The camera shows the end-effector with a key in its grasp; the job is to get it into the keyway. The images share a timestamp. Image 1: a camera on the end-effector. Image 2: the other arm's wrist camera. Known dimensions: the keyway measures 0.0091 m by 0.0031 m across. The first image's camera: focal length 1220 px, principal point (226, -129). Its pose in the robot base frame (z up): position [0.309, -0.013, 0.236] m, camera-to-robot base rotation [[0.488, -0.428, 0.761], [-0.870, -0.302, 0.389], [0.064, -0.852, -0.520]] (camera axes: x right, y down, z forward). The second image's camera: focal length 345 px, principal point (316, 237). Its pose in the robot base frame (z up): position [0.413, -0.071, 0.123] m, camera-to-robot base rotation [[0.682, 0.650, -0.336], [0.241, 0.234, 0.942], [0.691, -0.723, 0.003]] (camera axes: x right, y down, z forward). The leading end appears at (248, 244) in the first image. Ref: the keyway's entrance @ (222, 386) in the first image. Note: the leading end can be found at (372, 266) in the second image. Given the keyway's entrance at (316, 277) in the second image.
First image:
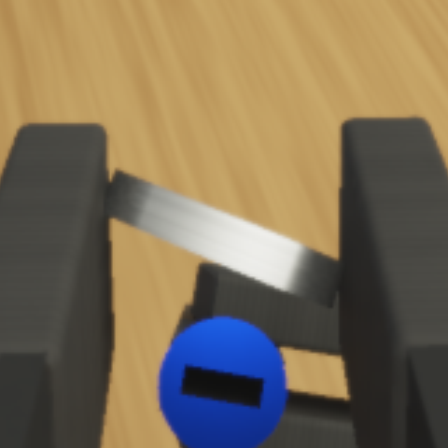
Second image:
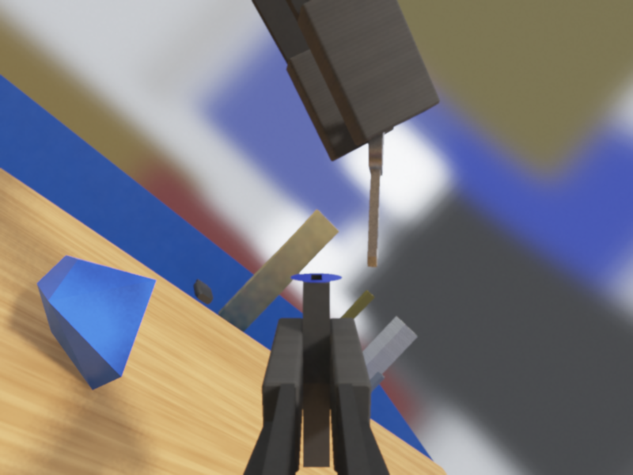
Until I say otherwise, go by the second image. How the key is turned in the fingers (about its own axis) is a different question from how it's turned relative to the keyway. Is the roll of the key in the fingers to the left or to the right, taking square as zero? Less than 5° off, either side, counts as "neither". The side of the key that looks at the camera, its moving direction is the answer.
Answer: Left

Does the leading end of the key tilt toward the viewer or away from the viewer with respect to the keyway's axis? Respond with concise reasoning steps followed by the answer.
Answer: Leading end at (372, 266)
30 mm back along its center line: (376, 159)
If it were straight, that would be at (373, 157)
The difference has a component of 1.5 px away from the viewer
At about 0.66 px/mm, that's 1.5 / 0.66 = 2.3 mm
Its back end leans asin(2.3 / 30) = 4° that way, so its leading end points toward the viewer
Final answer: Toward

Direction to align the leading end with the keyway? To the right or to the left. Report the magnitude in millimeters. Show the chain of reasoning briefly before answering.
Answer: Leading end at (372, 266), keyway at (316, 277)
Gap along the axis ≈ 3.0 mm
Pushed straight in, it lands at (372, 277)
Its miss has a component of 55.7 px to the right
Scale that way ≈ 3.59 px/mm
Offset = 55.7 / 3.59 = 15.5 mm
Final answer: 15.5 mm left

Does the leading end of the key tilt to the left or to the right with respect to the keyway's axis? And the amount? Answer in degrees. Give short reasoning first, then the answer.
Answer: Leading end at (372, 266)
30 mm back along its center line: (376, 159)
If it were straight, that would be at (373, 157)
The difference has a component of 3.7 px to the right
At about 3.66 px/mm, that's 3.7 / 3.66 = 1.0 mm
Its back end leans asin(1.0 / 30) = 2° that way, so its leading end points to the left
Final answer: 2° left

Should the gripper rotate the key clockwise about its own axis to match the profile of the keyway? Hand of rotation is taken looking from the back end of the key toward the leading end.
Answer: No

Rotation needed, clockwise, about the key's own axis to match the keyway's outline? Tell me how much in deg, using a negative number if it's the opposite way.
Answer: -12
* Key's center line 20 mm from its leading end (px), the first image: (237, 241)
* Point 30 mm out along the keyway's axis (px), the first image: (220, 438)
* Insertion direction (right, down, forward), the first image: [0.00, 0.26, 0.97]
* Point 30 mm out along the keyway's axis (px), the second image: (316, 168)
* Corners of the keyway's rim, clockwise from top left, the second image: (311, 274), (321, 274), (322, 280), (310, 280)
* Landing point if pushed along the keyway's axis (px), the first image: (247, 243)
